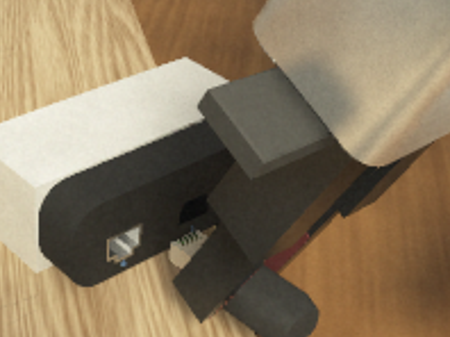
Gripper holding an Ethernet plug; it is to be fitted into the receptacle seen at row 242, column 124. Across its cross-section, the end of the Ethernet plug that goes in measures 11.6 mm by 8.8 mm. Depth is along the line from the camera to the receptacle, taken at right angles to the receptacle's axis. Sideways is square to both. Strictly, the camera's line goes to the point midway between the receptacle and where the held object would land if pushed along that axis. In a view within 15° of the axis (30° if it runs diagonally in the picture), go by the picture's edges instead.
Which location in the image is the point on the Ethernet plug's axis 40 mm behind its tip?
x=277, y=310
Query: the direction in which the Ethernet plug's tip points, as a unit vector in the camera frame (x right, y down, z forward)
[-0.62, -0.45, 0.65]
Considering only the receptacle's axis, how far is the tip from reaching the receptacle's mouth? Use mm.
14.0 mm
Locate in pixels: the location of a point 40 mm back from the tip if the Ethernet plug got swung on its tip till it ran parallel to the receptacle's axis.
x=276, y=314
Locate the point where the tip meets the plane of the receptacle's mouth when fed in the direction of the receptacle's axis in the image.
x=153, y=222
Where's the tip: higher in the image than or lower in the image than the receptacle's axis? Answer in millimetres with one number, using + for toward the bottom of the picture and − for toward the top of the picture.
-10.5
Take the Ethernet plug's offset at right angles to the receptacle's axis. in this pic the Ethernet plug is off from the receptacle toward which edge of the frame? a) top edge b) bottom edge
a
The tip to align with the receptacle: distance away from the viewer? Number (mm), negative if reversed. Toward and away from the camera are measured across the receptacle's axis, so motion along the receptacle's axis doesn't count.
-6.2
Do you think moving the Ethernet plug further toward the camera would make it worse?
No
